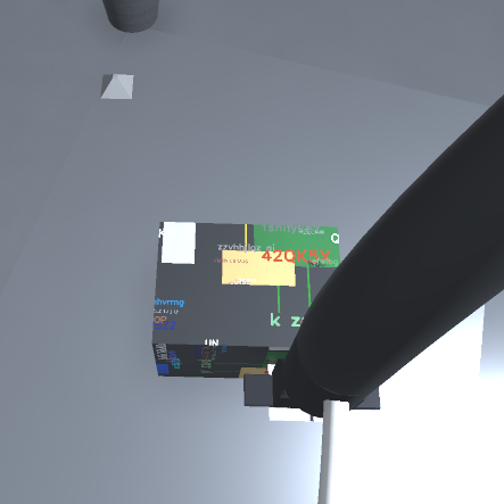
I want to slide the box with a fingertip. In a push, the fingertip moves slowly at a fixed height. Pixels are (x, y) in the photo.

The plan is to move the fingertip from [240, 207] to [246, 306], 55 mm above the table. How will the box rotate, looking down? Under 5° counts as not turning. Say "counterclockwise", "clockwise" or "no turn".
no turn
